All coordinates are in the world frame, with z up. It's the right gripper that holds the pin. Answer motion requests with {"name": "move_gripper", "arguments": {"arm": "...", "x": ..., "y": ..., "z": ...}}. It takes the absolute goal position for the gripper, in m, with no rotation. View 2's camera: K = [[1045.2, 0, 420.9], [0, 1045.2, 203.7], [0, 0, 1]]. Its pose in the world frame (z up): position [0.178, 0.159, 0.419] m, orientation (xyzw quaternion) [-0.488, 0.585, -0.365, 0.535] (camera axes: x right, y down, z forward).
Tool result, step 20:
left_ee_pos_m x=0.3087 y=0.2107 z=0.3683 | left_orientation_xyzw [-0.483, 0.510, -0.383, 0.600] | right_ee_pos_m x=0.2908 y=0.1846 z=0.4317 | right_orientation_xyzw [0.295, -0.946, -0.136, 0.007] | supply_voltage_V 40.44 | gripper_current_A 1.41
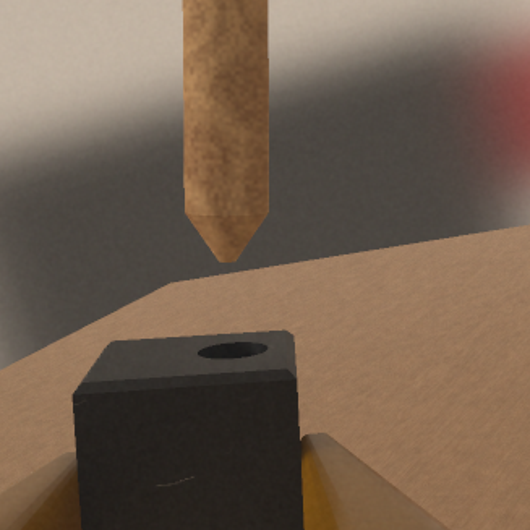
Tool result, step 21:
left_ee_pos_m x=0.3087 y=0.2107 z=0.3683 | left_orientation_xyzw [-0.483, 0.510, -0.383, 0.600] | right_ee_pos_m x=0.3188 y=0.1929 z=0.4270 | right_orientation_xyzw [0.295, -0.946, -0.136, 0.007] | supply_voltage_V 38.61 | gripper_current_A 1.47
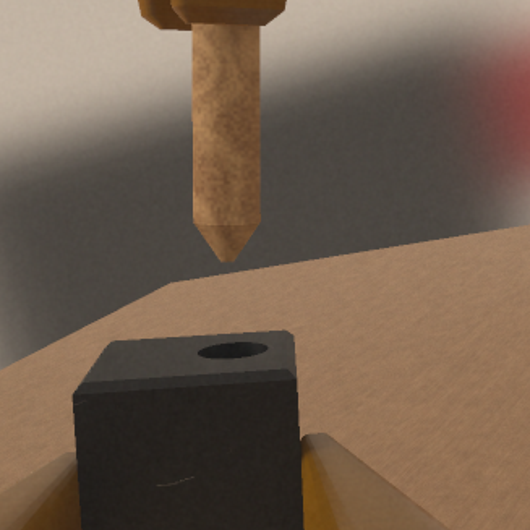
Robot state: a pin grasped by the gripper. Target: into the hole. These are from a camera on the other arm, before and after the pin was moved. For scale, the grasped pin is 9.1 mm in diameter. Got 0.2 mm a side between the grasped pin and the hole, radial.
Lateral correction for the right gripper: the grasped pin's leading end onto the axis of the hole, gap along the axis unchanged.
{"name": "move_gripper", "arguments": {"arm": "right", "x": 0.3151, "y": 0.1918, "z": 0.4270}}
